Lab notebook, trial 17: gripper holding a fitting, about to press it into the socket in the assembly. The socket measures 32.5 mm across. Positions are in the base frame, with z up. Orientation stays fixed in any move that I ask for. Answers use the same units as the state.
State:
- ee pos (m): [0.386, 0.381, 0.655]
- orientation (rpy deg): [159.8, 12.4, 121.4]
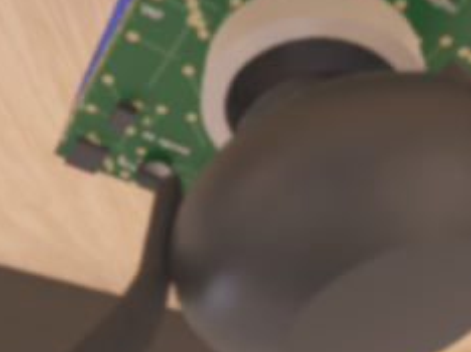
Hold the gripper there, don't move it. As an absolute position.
[0.386, 0.381, 0.655]
